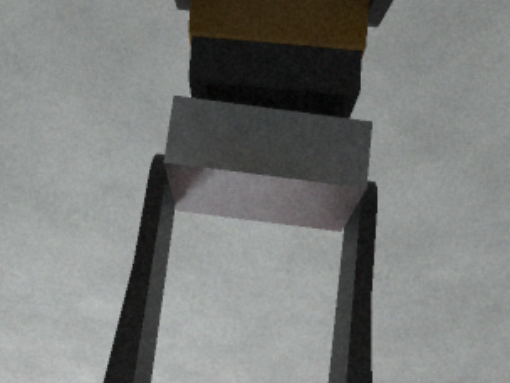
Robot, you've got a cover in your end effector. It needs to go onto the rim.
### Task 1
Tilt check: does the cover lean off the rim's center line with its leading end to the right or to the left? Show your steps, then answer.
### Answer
Leading end at [269, 139]
10 mm back along its center line: [264, 181]
If it were straight, that would be at [266, 181]
The difference has a component of 2.3 px to the left
At about 4.47 px/mm, that's 2.3 / 4.47 = 0.5 mm
Its rear end leans asin(0.5 / 10) = 3° that way, so its leading end points to the right
Answer: right
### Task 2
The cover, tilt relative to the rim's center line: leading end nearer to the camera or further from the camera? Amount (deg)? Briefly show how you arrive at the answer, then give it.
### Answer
Leading end at [269, 139]
10 mm back along its center line: [264, 181]
If it were straight, that would be at [266, 181]
The difference has a component of 0.5 px nearer to the camera
At about 1.67 px/mm, that's 0.5 / 1.67 = 0.3 mm
Its rear end leans asin(0.3 / 10) = 2° that way, so its leading end points further from the camera
Answer: 2° further
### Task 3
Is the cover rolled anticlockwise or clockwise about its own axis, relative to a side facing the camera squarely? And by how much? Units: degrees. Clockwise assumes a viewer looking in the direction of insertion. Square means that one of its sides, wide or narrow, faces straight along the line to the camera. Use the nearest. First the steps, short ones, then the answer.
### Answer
Across its leading end, its midline runs from [180, 127] to [358, 151]
Square to the camera, that would run from [180, 128] to [358, 150]
So it's rolled about 0°
Answer: 0°
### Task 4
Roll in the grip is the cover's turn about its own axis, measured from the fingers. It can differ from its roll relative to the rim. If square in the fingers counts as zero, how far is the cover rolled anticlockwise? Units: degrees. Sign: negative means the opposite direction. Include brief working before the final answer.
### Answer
Across its leading end, its midline runs from [180, 127] to [358, 151]
Square in the fingers, that would run from [180, 127] to [358, 151]
So it's rolled about 0°
Answer: 0
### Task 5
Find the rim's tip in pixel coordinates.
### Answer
[271, 111]
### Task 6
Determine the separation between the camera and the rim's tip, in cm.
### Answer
14.0 cm
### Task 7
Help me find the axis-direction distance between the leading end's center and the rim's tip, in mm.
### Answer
6.7
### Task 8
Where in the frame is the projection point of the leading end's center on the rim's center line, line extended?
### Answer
[269, 139]
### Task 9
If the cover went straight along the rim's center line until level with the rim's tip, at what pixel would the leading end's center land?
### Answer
[271, 111]
